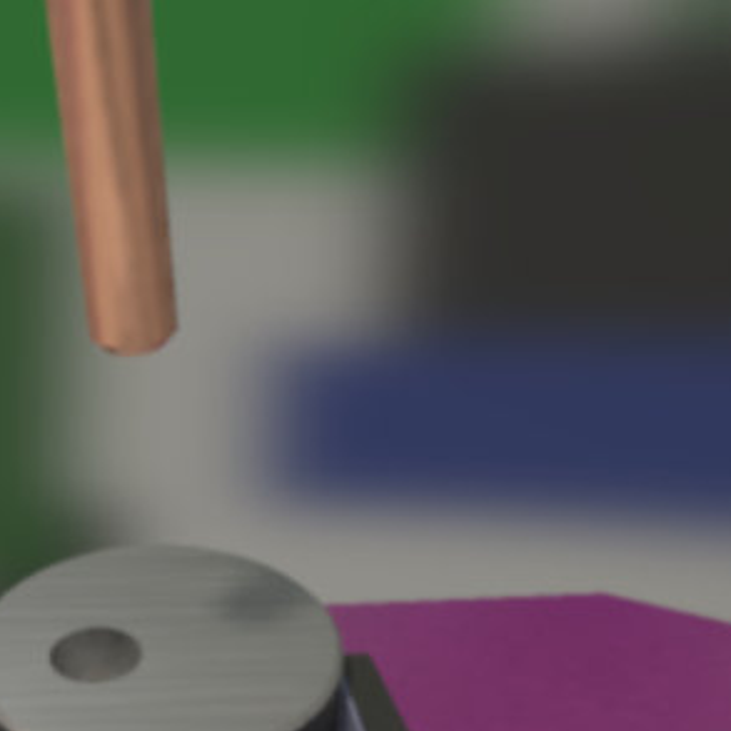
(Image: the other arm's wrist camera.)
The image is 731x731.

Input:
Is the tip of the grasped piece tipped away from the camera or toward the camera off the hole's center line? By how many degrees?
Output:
Toward, 0.5 degrees

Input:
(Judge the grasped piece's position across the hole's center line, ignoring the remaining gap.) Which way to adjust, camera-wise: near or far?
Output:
Far.

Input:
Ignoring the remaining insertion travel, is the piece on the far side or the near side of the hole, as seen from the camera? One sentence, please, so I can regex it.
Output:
It is on the near side.

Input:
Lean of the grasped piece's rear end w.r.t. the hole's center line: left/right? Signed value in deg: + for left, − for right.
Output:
4.0
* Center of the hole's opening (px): (95, 654)
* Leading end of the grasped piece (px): (135, 345)
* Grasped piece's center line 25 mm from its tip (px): (101, 32)
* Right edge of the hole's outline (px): (142, 651)
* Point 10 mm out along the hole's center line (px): (90, 574)
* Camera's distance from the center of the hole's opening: 11.3 cm
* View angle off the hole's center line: 53.7 degrees
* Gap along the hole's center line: 34.5 mm
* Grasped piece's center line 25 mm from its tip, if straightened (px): (124, 30)
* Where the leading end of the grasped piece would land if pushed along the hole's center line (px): (145, 659)
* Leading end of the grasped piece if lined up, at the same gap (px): (76, 343)
